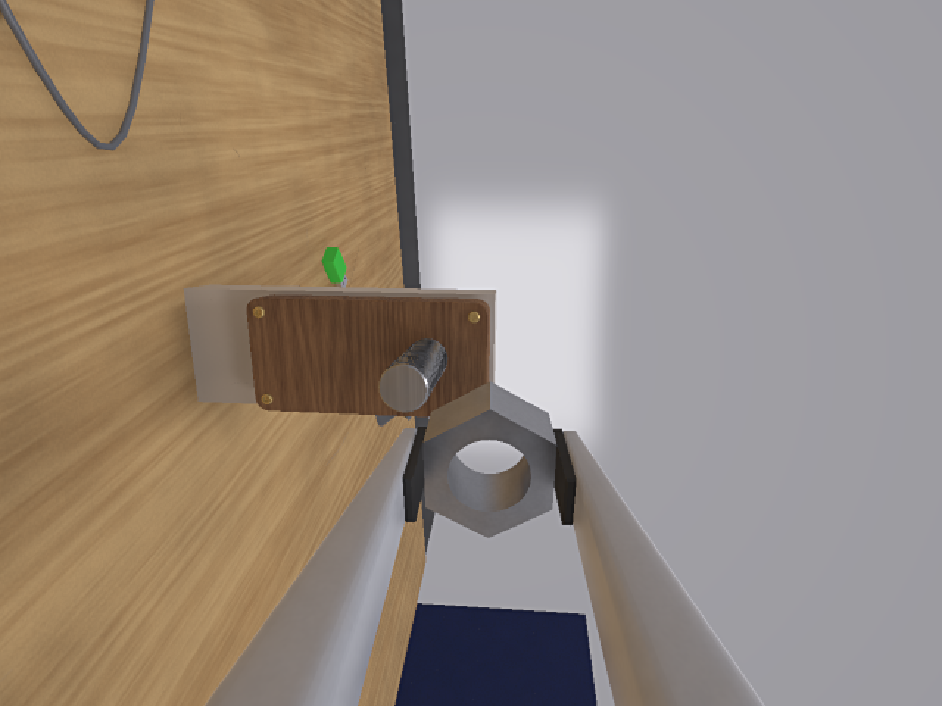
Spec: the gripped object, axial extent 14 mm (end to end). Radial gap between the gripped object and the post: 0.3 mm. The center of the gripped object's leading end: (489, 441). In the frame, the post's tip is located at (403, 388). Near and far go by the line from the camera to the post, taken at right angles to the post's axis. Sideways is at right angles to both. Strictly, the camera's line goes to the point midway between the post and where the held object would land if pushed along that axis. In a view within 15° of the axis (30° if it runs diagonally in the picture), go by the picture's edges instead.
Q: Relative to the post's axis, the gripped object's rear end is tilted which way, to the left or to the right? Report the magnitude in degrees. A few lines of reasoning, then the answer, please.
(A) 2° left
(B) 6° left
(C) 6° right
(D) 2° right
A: Leading end at (489, 441)
10 mm back along its center line: (489, 466)
If it were straight, that would be at (486, 461)
The difference has a component of 4.7 px to the right
At about 4.9 px/mm, that's 4.7 / 4.9 = 1.0 mm
Its rear end leans asin(1.0 / 10) = 6° that way, so its leading end points to the left
Answer: C

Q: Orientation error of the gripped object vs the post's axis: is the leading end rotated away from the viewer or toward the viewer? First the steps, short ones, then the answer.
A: Leading end at (489, 441)
10 mm back along its center line: (489, 466)
If it were straight, that would be at (486, 461)
The difference has a component of 3.6 px away from the viewer
At about 4.54 px/mm, that's 3.6 / 4.54 = 0.8 mm
Its rear end leans asin(0.8 / 10) = 5° that way, so its leading end points toward the viewer
Answer: toward

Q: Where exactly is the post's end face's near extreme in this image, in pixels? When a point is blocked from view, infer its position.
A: (412, 368)

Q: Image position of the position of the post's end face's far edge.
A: (394, 409)

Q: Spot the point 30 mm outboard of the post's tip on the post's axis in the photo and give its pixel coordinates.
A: (373, 425)

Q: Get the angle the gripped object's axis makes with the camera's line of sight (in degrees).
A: 30°

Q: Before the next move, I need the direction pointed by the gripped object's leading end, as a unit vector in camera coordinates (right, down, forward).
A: [0.02, -0.33, 0.94]

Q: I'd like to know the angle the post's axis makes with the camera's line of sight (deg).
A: 22°

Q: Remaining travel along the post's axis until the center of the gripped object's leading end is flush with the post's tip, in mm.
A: 37.2 mm

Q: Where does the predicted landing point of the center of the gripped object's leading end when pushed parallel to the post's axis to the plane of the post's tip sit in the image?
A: (497, 391)

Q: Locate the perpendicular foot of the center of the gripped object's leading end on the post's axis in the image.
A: (364, 437)
